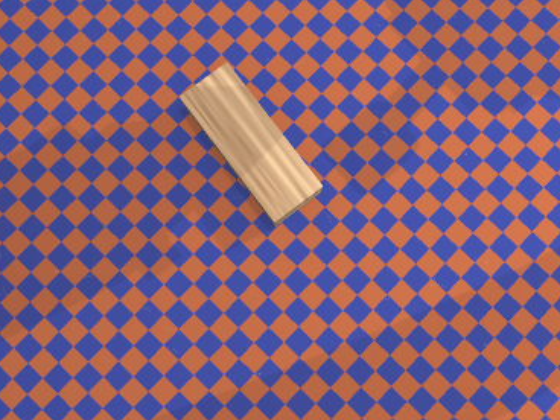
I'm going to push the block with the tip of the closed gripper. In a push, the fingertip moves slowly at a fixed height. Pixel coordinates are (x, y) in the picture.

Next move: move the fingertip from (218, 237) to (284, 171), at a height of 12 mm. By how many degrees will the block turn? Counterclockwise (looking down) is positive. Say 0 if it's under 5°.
37
